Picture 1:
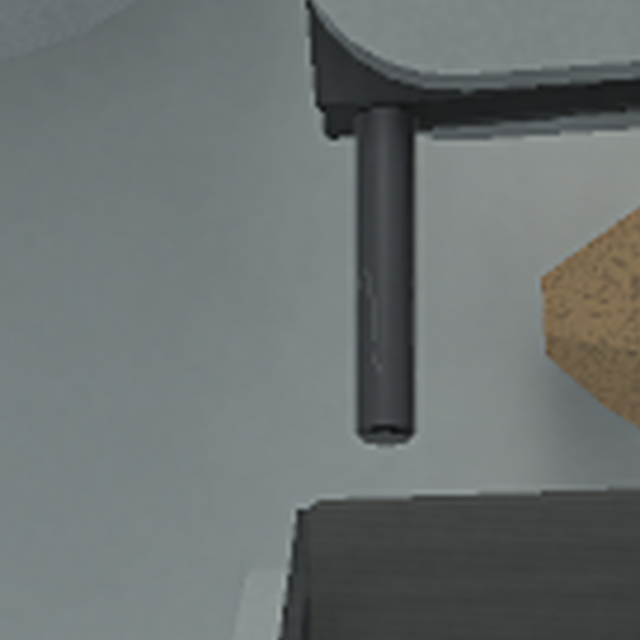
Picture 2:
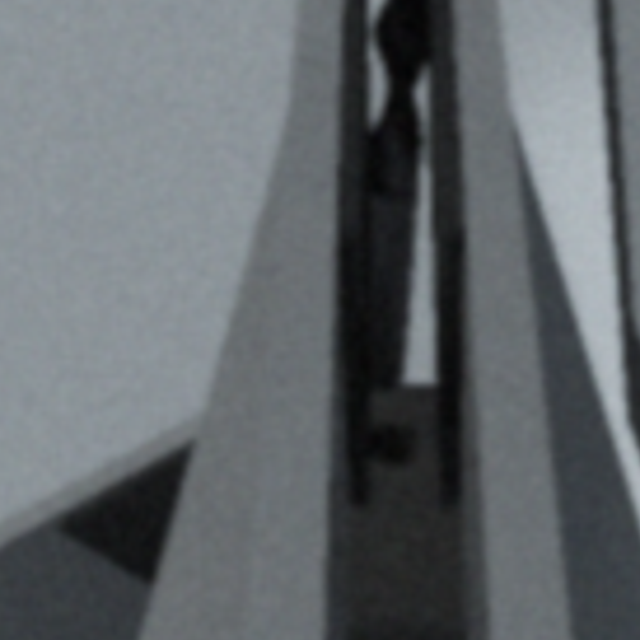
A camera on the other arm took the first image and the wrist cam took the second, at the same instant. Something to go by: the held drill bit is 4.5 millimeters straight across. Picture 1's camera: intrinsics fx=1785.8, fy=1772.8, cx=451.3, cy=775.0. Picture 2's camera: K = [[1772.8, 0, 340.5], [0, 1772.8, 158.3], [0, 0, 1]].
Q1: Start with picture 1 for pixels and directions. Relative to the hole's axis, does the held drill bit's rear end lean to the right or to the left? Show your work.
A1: Leading end at (385, 439)
20 mm back along its center line: (385, 175)
If it were straight, that would be at (377, 170)
The difference has a component of 7.9 px to the right
At about 13.52 px/mm, that's 7.9 / 13.52 = 0.6 mm
Its rear end leans asin(0.6 / 20) = 2° that way, so its leading end points to the left
Answer: Right
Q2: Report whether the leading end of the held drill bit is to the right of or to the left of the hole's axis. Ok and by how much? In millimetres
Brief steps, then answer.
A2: Leading end at (385, 439), hole at (427, 522)
Gap along the axis ≈ 6.1 mm
Pushed straight in, it lands at (388, 521)
Its miss has a component of 38.7 px to the left
Scale that way ≈ 13.56 px/mm
Offset = 38.7 / 13.56 = 2.9 mm
Answer: Left, 2.9 mm
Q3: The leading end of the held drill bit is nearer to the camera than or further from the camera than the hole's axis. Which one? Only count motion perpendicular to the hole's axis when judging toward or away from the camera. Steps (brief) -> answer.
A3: Picture 1: leading end at (385, 439), hole at (427, 522)
Picture 2: leading end at (380, 374), hole at (392, 443)
Let g be the gap along the axis, d the offset away from picture 1's camera, and s the offset to the right in picture 1
s ≈ -2.9 mm
In picture 1 it looks 6.2 mm out along the axis: 0.99 g - 0.15 d = 6.2
In picture 2 it looks -1.0 mm across the axis (right is positive): 1.0 d + 0.04 s = -1.0
Solving: g = 6.1 mm, d = -0.9 mm
Answer: Nearer
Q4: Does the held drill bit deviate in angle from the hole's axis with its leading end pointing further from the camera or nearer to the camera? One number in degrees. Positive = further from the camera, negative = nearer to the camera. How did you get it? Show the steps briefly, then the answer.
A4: Leading end at (385, 439)
20 mm back along its center line: (385, 175)
If it were straight, that would be at (377, 170)
The difference has a component of 5.2 px further from the camera
At about 4.7 px/mm, that's 5.2 / 4.7 = 1.1 mm
Its rear end leans asin(1.1 / 20) = 3° that way, so its leading end points nearer to the camera
Answer: -3
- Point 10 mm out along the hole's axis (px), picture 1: (423, 388)
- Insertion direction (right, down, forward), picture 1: [0.03, 1.00, -0.01]
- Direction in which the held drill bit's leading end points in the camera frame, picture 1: [0.00, 1.00, -0.07]
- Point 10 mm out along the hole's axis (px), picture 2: (391, 370)
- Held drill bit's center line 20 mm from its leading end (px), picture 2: (390, 217)
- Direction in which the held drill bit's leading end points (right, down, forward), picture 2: [-0.02, 0.71, 0.70]
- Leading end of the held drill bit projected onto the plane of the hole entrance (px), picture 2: (381, 418)
